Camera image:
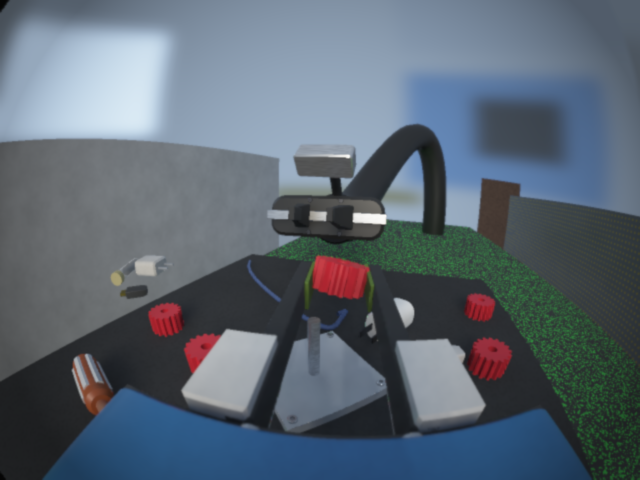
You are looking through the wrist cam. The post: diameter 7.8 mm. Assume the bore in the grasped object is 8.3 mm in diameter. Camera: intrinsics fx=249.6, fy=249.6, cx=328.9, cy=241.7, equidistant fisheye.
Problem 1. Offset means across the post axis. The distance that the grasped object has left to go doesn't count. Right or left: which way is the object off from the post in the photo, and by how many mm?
Right, 13.6 mm
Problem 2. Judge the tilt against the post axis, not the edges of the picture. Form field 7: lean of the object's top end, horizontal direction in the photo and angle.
Right, 11°
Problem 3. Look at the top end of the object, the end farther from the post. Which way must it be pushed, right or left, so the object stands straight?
Left
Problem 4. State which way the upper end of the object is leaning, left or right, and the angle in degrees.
Right, 11 degrees
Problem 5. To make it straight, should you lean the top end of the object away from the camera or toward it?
toward
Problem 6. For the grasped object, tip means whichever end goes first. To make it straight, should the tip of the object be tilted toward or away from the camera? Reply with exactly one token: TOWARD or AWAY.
AWAY
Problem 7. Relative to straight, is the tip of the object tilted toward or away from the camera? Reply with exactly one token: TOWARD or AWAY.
TOWARD
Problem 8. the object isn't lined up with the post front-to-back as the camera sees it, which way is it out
back, away from the camera
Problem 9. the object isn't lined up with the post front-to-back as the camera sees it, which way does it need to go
forward, toward the camera
